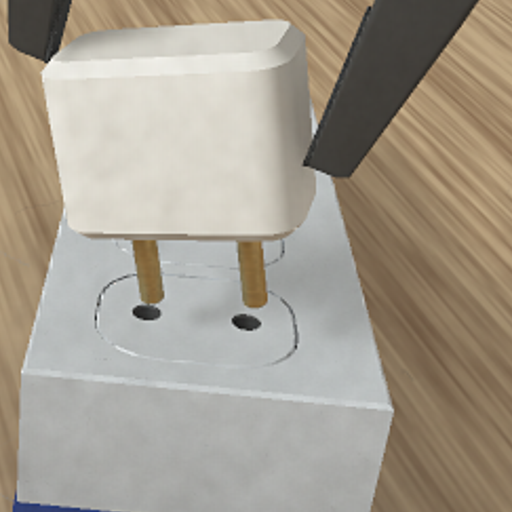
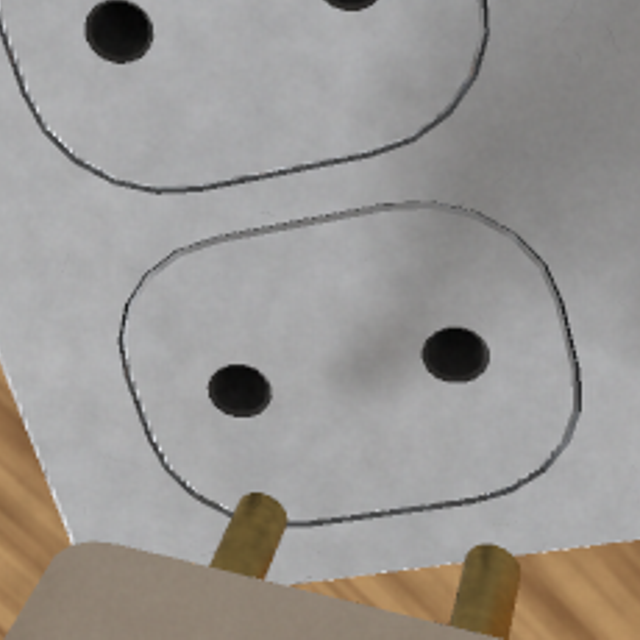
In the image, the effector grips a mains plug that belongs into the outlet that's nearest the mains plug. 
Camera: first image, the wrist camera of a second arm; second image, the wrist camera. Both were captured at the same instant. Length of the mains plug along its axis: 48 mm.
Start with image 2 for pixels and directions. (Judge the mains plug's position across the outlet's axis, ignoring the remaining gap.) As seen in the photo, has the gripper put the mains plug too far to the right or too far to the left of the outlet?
It has put it too far to the right.
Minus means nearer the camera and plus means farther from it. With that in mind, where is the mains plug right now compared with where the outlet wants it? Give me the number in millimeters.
+8.9 mm
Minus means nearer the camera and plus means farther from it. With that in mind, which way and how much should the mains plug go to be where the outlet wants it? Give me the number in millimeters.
-8.9 mm
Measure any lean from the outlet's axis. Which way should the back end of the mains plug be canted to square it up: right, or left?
It should be canted right.
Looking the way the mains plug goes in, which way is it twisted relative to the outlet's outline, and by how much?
Clockwise, 15°
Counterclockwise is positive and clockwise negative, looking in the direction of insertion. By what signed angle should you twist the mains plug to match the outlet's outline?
+15°
